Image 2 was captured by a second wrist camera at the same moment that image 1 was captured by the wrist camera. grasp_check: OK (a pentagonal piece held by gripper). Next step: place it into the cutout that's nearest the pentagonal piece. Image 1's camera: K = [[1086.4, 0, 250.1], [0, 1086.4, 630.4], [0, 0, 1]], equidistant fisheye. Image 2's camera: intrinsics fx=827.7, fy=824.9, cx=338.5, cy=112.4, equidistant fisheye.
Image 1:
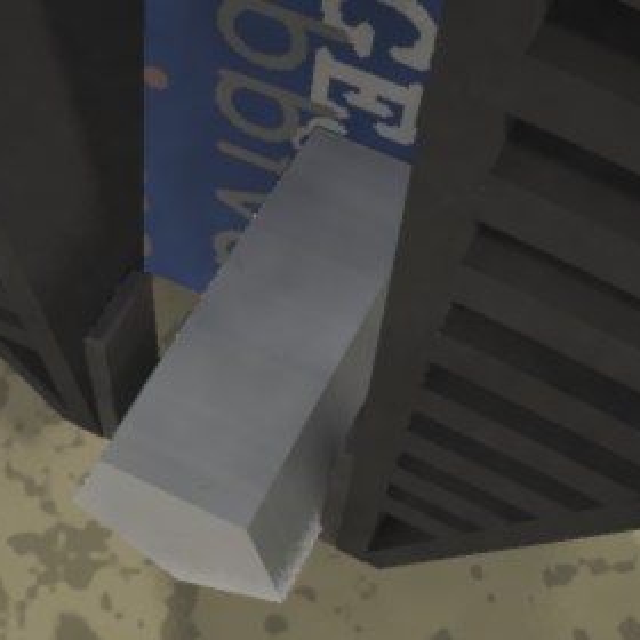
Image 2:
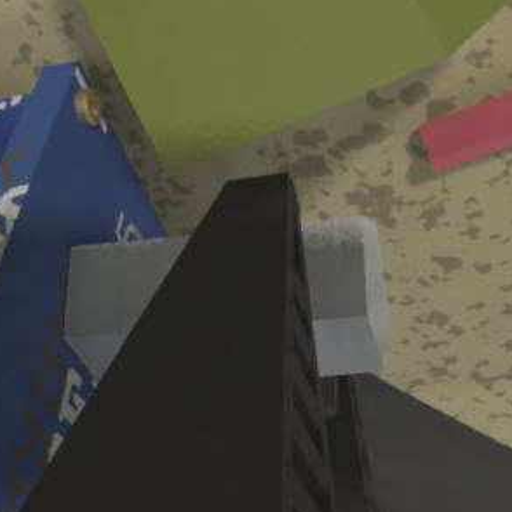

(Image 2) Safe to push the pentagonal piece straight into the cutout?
Yes. It's lined up and straight, so slide it straight in.
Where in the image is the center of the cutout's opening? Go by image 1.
(367, 208)
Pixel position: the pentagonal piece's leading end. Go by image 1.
(366, 209)
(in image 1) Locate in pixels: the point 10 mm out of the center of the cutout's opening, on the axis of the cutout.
(329, 271)
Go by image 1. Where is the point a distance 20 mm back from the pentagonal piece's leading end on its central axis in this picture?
(287, 342)
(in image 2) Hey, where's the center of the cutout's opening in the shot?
(96, 311)
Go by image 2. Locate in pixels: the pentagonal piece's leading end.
(96, 311)
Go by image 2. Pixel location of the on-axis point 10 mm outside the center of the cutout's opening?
(154, 307)
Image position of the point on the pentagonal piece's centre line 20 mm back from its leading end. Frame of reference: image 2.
(216, 302)
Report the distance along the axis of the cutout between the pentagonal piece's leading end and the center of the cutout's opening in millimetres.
0.2 mm
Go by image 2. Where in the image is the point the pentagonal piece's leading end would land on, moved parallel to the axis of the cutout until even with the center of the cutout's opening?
(96, 311)
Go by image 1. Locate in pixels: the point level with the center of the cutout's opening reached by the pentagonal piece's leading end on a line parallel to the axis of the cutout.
(367, 208)
